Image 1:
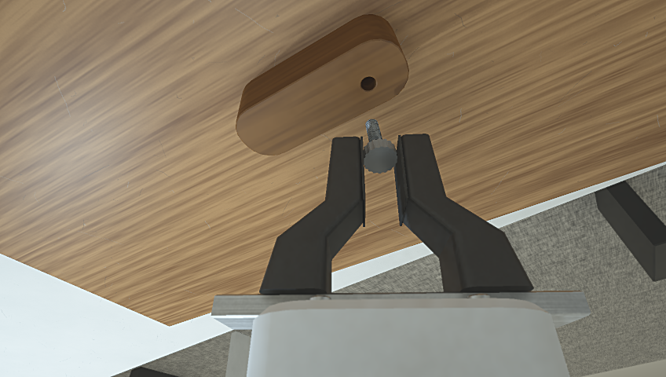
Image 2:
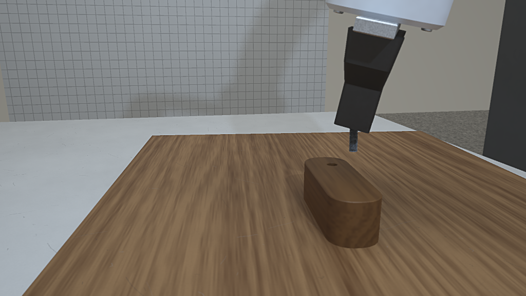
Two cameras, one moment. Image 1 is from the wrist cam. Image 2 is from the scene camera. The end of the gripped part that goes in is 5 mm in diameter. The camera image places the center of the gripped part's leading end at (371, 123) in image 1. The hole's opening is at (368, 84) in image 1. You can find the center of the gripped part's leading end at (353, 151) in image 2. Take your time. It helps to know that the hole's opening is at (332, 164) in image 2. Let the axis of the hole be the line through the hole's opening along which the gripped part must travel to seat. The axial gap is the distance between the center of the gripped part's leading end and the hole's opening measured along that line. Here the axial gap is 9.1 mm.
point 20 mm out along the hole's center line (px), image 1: (376, 114)
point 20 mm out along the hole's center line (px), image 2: (333, 131)
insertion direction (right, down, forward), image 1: [-0.06, -0.72, 0.69]
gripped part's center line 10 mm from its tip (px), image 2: (353, 134)
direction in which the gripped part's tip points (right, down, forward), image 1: [-0.06, -0.70, 0.72]
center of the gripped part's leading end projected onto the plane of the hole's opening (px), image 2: (352, 166)
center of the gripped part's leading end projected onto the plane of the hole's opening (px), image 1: (368, 110)
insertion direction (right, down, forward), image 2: [0.00, 0.97, 0.26]
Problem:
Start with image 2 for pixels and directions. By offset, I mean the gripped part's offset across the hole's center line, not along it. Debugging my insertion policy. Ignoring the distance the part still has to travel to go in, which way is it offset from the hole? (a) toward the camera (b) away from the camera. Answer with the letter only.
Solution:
a
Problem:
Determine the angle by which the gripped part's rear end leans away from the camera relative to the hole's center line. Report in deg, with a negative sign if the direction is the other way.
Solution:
0
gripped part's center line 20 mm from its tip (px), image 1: (379, 156)
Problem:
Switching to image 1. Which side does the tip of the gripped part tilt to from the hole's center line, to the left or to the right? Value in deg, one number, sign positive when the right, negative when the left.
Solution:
-1
